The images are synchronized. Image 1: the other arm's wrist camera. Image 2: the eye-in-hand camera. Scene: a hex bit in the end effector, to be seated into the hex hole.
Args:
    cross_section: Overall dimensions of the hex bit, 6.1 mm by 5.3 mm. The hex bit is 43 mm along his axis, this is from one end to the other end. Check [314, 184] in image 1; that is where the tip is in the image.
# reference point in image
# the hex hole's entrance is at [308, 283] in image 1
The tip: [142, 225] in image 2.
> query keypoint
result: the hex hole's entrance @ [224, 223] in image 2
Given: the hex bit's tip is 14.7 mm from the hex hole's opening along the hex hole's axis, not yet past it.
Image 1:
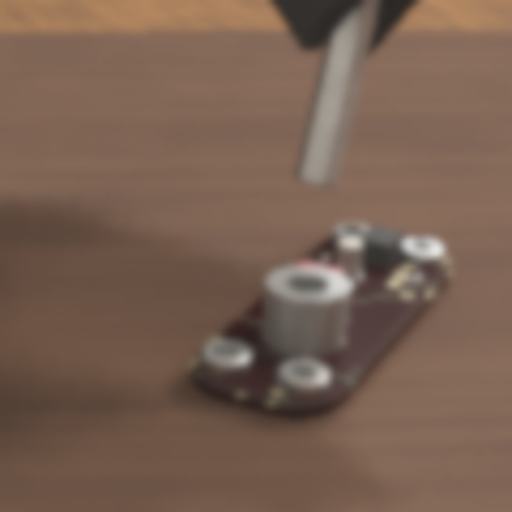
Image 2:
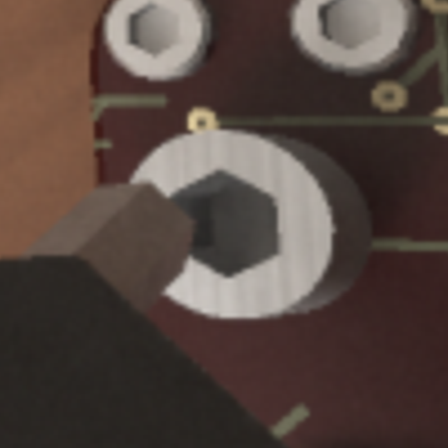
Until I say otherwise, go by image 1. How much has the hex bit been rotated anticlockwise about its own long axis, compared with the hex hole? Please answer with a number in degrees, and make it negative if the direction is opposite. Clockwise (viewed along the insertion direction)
-21
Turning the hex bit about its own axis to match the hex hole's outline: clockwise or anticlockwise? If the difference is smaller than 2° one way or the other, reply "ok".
Anticlockwise
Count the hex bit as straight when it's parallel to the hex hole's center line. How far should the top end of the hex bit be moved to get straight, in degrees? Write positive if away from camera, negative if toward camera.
-19°
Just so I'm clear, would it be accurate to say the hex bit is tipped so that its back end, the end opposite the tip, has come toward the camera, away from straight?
No
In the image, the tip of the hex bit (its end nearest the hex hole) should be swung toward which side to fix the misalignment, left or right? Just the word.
right
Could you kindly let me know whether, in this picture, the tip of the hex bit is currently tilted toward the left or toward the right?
The tip is tilted toward the left.
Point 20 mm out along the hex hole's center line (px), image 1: [318, 148]
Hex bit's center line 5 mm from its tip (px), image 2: [108, 258]
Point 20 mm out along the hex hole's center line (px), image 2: [100, 224]
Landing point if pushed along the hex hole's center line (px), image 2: [229, 224]
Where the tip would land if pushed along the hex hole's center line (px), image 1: [306, 282]
